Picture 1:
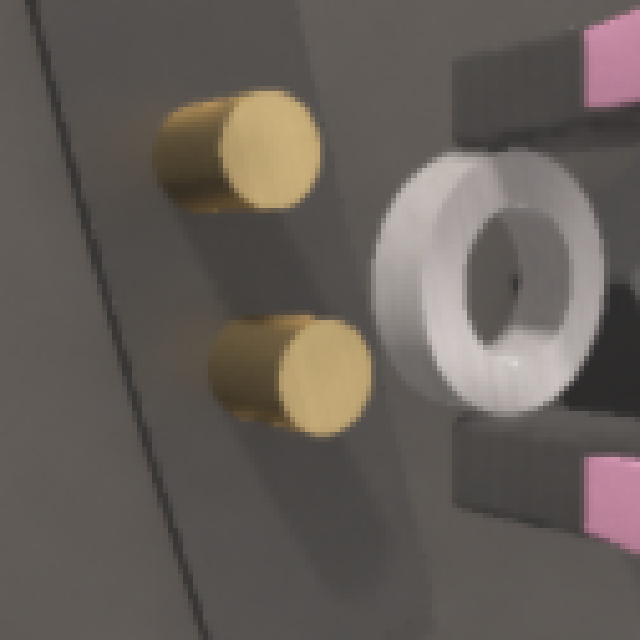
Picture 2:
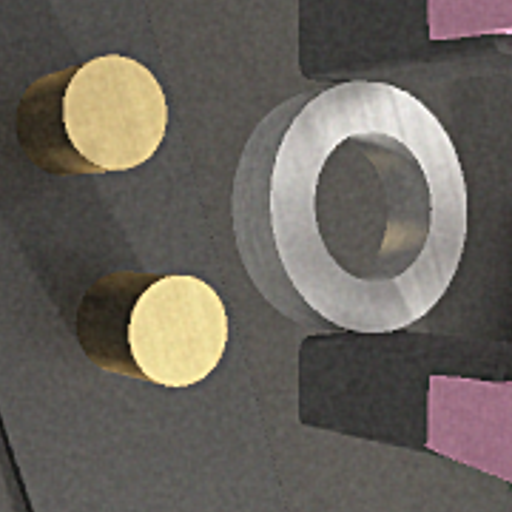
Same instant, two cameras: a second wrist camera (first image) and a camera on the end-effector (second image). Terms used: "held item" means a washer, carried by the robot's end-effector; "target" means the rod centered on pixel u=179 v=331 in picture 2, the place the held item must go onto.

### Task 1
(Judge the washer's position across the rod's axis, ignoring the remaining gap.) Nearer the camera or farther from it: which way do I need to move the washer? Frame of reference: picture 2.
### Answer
Farther from it.
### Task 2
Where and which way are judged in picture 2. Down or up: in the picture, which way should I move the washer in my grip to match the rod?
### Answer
down
